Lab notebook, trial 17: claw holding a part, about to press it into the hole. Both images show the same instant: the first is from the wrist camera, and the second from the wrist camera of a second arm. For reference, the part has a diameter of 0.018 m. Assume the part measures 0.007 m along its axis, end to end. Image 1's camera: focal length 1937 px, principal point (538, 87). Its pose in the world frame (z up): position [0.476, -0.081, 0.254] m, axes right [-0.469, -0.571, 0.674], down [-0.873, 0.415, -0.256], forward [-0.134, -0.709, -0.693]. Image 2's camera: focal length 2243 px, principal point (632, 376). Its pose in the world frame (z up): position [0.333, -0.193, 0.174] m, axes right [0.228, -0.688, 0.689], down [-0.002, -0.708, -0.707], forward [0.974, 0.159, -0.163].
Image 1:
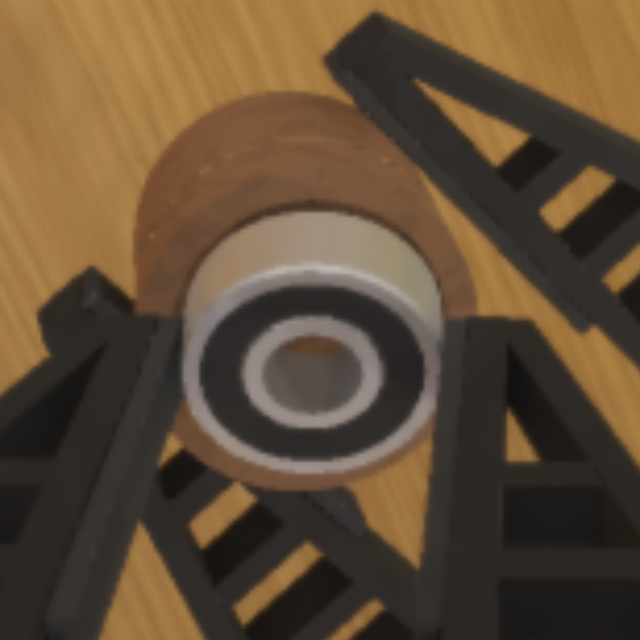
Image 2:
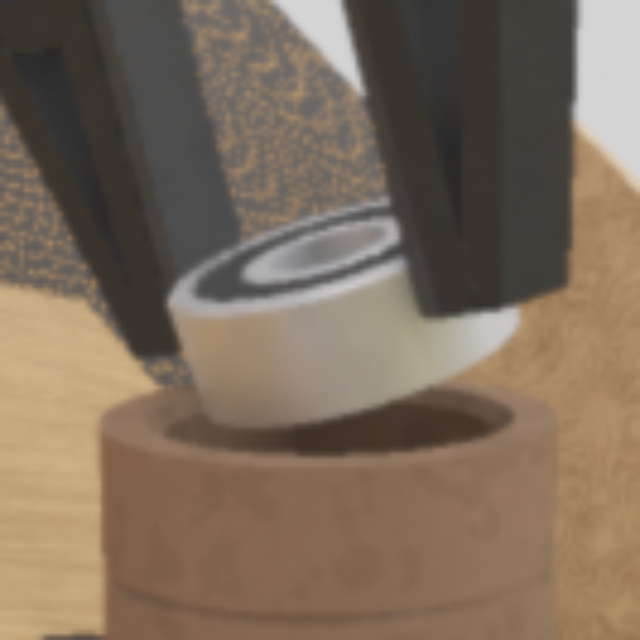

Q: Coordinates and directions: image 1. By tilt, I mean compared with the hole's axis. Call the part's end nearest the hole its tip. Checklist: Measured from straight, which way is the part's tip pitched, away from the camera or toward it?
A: The tip is pitched 14° toward the camera.

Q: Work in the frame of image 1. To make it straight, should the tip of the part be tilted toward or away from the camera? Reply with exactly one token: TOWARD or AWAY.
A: AWAY

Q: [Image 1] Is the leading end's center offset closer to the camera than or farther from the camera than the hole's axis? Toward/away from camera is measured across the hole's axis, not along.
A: Closer

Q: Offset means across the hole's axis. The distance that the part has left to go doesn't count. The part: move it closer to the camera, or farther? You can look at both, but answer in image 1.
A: Farther

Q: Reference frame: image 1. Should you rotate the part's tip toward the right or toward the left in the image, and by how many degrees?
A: Toward the left, 10°

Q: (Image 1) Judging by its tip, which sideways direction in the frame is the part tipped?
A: Right

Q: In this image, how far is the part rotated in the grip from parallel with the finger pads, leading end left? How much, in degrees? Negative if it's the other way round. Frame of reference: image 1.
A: 5
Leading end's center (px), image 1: (314, 317)
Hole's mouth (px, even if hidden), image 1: (310, 332)
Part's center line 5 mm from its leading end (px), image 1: (313, 361)
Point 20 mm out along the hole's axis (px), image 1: (341, 446)
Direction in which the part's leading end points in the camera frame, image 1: [-0.08, -0.50, 0.86]
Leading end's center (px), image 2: (361, 359)
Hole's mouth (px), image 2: (331, 415)
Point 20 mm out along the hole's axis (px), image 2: (328, 46)
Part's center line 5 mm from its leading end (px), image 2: (335, 275)
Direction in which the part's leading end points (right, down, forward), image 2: [0.25, 0.92, 0.31]
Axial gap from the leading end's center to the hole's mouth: 2.8 mm
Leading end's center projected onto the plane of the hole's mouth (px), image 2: (362, 409)
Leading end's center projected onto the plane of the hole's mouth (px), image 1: (310, 303)

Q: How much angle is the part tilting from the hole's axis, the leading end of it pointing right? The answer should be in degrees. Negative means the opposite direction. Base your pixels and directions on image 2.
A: 17

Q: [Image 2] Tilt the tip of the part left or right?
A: Left
